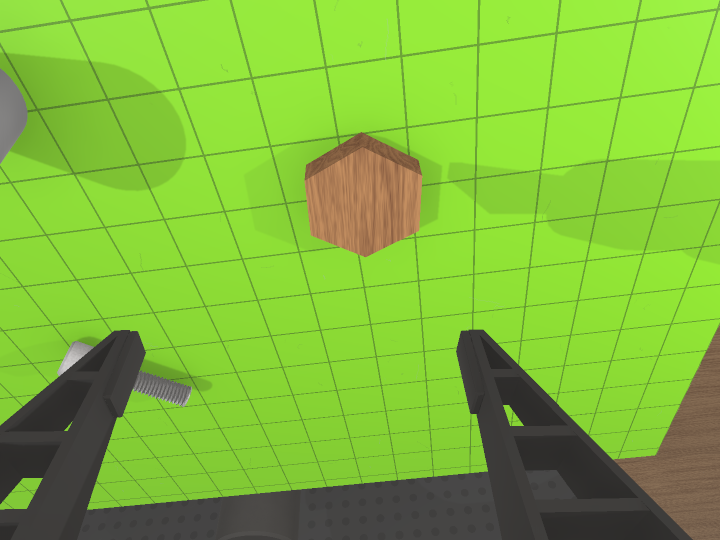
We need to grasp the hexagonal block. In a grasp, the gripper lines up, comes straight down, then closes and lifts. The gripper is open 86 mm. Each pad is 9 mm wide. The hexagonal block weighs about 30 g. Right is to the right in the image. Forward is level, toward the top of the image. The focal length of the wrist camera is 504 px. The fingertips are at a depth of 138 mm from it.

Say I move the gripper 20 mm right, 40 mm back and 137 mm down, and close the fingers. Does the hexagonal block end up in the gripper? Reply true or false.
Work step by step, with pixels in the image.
Open fingertips: [278, 194] and [440, 195]
Their height above the table: 10 mm
Way in: clear.
The fingers overlap it by 6 mm from their tips.
Width at the pads: 59 mm
Once gripped, the pads press on it head-on.
Weight: about 30 g
Center of mass: [363, 198], 3 mm horizontally from the middle of where it's gripped
The pads can hold that.
Answer: true
